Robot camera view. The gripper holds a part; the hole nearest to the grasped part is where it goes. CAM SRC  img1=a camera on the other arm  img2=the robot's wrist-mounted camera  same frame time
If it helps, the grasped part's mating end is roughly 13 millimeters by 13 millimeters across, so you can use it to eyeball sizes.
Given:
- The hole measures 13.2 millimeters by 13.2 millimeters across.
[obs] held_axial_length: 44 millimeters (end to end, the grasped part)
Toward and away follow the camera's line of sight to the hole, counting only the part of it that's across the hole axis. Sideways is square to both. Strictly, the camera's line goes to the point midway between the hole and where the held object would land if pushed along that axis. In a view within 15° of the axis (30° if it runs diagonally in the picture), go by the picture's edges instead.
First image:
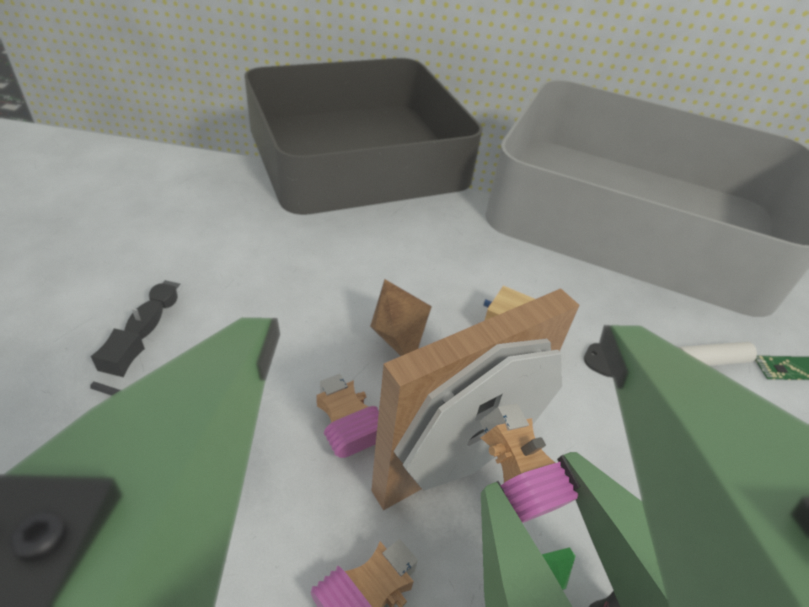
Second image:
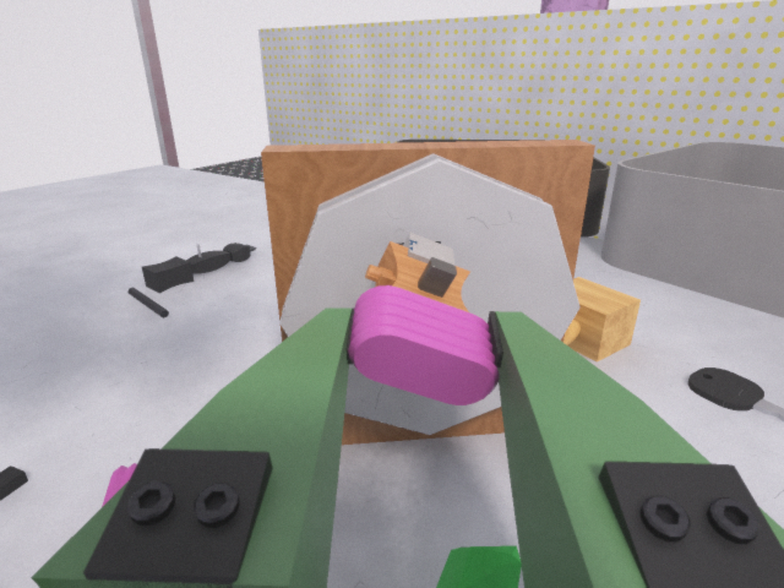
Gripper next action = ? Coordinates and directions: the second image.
Swing the part's rear end 12 degrees right and 9 degrees closer to the camera, pivoting on its leading end. Twist it 23 degrees counterclockwise, as seen from its rear end. Shift the part 2 mm left and 4 mm farther from the camera. Then guide it straight in.

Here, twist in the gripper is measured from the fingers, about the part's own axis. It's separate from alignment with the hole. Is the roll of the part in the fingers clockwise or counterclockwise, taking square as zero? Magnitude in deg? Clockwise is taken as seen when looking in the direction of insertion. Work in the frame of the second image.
clockwise, 23 degrees
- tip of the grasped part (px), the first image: (498,412)
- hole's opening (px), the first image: (488,407)
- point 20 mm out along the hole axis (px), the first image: (517,442)
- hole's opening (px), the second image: (417,263)
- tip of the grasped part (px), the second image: (421,257)
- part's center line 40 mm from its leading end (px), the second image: (424,357)
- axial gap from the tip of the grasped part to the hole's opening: 6 mm
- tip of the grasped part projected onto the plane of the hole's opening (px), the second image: (418,250)
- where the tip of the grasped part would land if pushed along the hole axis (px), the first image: (490,402)

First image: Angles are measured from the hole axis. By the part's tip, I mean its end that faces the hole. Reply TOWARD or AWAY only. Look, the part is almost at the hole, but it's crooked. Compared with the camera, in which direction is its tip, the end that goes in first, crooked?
TOWARD

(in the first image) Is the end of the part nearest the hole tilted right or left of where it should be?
right
